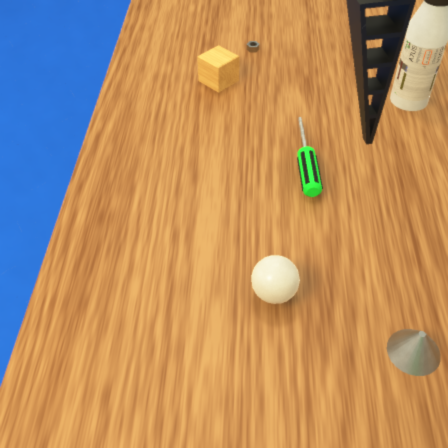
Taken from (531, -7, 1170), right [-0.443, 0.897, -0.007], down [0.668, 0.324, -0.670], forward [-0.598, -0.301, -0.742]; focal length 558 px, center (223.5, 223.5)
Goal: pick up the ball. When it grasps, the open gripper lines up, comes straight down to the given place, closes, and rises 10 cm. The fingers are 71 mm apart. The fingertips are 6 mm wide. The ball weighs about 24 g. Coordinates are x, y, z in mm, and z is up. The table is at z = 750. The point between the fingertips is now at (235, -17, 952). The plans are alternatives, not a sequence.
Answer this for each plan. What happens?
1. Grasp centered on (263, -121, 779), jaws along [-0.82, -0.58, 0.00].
The fingers miss it, and close on air.
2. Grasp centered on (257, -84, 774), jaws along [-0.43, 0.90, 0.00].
It slips out as the fingers close.
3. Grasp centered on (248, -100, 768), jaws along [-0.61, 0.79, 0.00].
It's held firmly, and lifts cleanly.
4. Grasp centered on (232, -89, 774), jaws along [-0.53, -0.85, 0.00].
It slips out as the fingers close.
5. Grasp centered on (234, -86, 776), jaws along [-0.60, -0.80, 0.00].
It slips out as the fingers close.
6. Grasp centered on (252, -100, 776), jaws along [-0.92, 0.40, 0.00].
It's held firmly, and lifts cleanly.
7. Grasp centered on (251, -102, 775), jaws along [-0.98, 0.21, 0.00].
It's held firmly, and lifts cleanly.
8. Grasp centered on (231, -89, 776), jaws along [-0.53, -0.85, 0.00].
It slips out as the fingers close.
